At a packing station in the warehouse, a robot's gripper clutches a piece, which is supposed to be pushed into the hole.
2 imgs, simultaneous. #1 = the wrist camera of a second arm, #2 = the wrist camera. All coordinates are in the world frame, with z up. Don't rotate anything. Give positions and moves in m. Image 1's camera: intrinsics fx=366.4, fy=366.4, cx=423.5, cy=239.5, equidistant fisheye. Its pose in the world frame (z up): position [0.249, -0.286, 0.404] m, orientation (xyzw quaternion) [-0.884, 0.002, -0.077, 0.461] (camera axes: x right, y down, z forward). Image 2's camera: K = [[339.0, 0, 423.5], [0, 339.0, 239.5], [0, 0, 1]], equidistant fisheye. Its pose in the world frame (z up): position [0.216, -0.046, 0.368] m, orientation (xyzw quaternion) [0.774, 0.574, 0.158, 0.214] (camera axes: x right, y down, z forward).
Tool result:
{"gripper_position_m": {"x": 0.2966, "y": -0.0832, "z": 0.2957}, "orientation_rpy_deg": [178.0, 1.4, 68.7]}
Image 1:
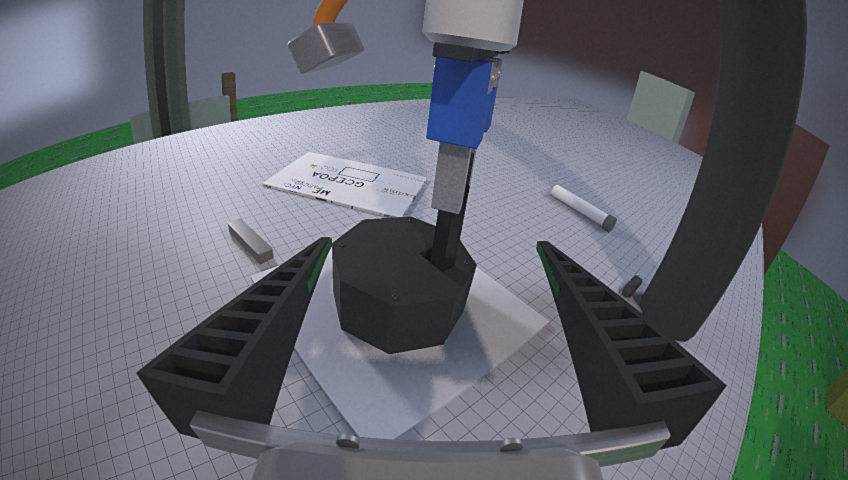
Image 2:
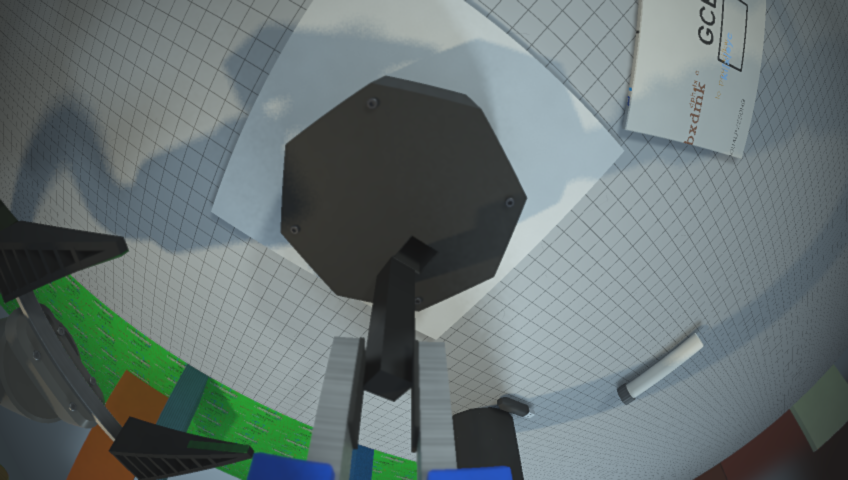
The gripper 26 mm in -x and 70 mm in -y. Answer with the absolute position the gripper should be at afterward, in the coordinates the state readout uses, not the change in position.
{"x": 0.2706, "y": -0.1532, "z": 0.2957}
